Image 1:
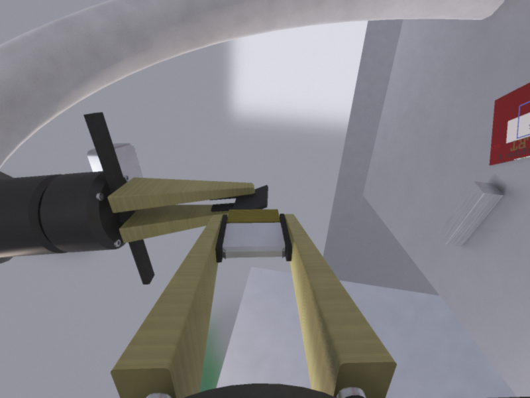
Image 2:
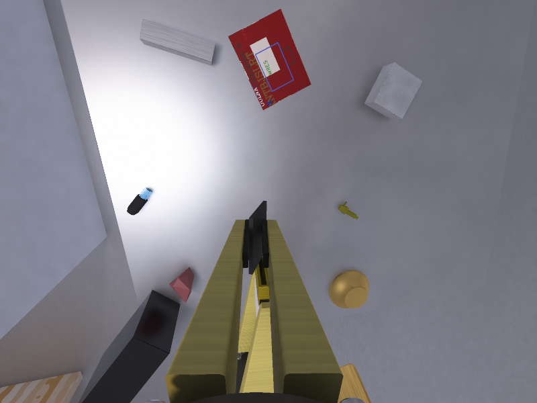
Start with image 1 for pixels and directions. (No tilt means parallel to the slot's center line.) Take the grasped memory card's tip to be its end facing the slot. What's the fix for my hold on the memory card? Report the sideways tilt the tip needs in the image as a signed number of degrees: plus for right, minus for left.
4.4°

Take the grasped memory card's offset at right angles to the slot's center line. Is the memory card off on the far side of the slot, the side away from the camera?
Yes

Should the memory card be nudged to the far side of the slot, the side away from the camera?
No

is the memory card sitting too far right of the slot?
no

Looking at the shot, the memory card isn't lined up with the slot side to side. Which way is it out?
Left
